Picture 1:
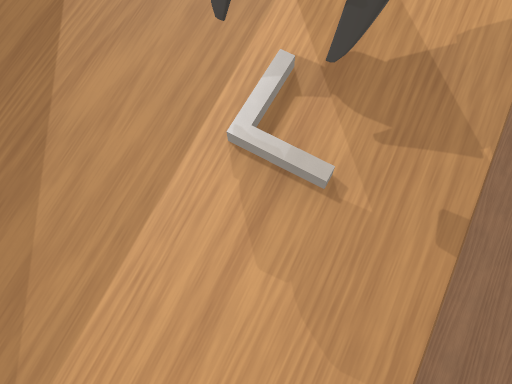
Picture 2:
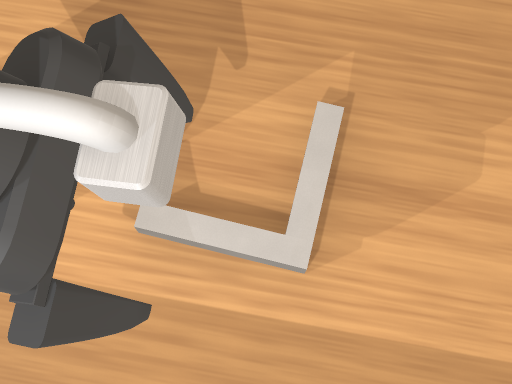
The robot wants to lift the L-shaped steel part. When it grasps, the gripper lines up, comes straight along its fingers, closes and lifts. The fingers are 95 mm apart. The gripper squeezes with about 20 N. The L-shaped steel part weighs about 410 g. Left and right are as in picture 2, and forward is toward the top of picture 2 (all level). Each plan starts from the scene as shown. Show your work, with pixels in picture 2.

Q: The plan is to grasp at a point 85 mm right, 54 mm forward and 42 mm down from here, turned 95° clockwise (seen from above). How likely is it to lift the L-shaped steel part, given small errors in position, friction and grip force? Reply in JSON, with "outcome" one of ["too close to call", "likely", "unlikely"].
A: Open fingertips: (247, 113) and (406, 156)
Their height above the table: 19 mm
Way in: clear.
The fingers overlap it by 1 mm from their tips.
They meet a corner or a slope.
That's too steep for friction to hold.
Answer: {"outcome": "unlikely"}

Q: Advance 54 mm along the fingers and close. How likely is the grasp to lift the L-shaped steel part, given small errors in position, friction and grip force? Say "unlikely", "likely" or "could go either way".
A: Open fingertips: (227, 323) and (259, 157)
Their height above the table: 23 mm
Way in: clear.
Between the pads: nothing. They close 4 mm short of it.
Answer: unlikely

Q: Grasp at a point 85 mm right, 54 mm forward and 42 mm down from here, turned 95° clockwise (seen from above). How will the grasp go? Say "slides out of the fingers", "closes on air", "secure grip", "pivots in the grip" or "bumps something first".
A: Open fingertips: (248, 113) and (407, 156)
Their height above the table: 19 mm
Way in: clear.
The fingers overlap it by 2 mm from their tips.
They meet a corner or a slope.
That's too steep for friction to hold.
Answer: slides out of the fingers
